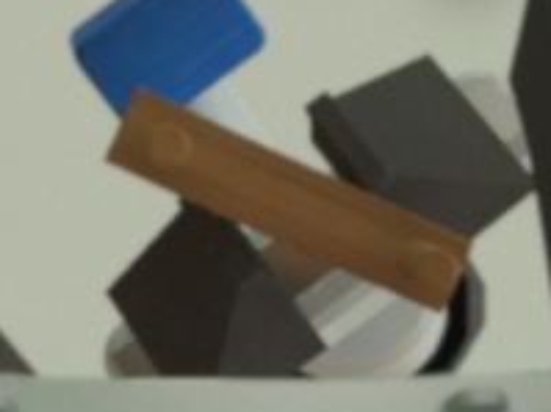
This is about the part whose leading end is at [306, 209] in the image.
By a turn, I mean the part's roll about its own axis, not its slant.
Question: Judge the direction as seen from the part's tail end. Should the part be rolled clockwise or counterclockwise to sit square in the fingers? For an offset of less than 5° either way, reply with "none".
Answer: Counterclockwise
